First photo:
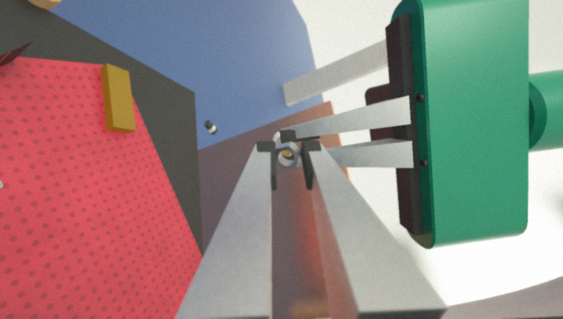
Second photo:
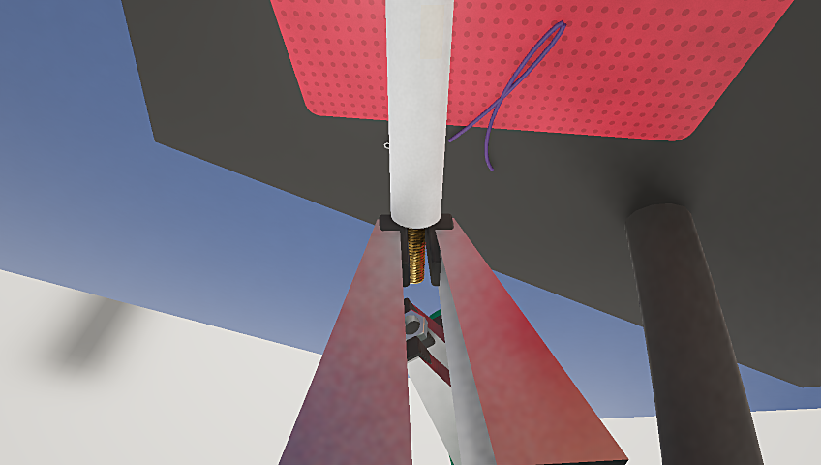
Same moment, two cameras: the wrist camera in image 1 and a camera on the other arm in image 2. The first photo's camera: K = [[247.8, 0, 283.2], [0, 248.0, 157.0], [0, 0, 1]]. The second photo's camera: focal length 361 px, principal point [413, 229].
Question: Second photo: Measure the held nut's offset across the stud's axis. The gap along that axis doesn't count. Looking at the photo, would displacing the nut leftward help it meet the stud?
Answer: No
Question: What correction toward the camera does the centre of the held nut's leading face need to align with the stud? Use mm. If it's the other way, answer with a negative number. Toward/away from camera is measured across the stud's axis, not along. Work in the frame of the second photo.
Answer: 0
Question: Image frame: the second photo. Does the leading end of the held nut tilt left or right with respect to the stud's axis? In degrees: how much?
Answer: 14 deg left
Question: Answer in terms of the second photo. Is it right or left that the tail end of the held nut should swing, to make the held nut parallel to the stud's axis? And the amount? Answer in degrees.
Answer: 14 deg left
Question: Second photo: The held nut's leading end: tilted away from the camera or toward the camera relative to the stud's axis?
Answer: toward
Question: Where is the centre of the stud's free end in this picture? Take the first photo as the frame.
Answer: [286, 150]
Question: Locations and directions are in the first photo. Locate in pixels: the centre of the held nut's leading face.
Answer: [289, 152]
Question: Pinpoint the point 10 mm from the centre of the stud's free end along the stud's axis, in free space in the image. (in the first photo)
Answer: [287, 153]
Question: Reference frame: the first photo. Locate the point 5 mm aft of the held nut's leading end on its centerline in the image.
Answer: [286, 158]
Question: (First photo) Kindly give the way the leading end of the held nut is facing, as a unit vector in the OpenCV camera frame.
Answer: [0.25, -0.43, 0.87]
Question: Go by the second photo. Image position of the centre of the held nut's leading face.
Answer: [410, 324]
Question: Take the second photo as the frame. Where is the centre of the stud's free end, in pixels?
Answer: [414, 277]
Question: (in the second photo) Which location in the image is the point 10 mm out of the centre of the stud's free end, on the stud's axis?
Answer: [414, 302]
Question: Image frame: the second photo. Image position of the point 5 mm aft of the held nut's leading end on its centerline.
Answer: [413, 330]
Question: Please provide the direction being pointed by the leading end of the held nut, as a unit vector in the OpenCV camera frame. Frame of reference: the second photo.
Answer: [-0.24, -0.58, -0.78]
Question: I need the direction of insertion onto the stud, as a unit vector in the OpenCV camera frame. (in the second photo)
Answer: [0.01, -0.84, -0.54]
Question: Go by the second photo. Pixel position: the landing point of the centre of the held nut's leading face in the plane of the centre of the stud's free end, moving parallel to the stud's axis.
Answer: [410, 278]
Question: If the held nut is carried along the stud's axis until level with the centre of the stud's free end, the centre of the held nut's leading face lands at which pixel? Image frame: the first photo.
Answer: [286, 148]
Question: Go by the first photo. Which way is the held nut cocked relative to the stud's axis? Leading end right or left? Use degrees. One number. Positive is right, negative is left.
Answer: 17
